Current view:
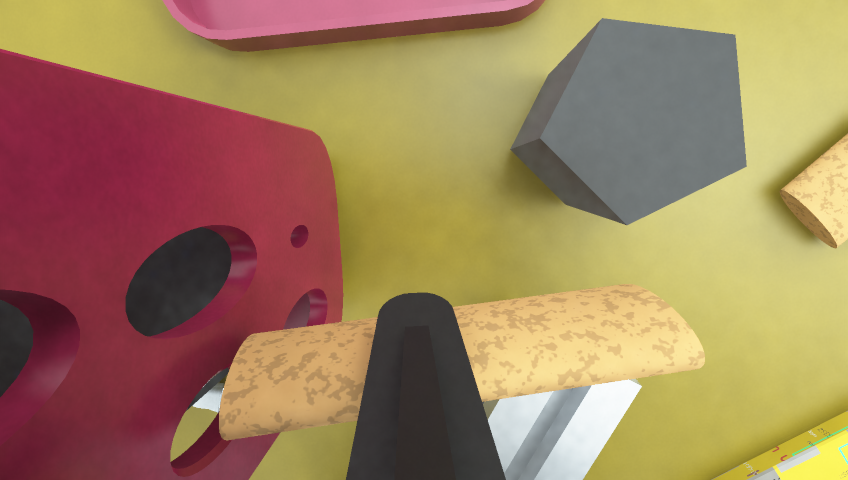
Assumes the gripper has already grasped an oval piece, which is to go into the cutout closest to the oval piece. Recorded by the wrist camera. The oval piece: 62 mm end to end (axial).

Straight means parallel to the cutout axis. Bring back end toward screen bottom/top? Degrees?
Toward screen bottom, 7°
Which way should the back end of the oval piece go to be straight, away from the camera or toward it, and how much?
Toward the camera, 7 degrees.
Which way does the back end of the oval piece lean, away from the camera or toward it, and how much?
Away from the camera, 7 degrees.
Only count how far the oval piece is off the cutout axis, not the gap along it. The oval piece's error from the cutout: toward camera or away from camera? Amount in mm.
Toward camera, 2.4 mm.
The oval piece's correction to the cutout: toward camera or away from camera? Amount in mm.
Away from camera, 2.4 mm.
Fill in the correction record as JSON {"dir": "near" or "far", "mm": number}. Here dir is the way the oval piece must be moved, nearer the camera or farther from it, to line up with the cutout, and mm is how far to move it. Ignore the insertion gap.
{"dir": "far", "mm": 2.4}
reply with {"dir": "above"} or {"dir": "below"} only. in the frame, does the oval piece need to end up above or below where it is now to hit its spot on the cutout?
{"dir": "below"}
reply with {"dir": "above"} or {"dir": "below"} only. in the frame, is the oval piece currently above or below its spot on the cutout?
{"dir": "above"}
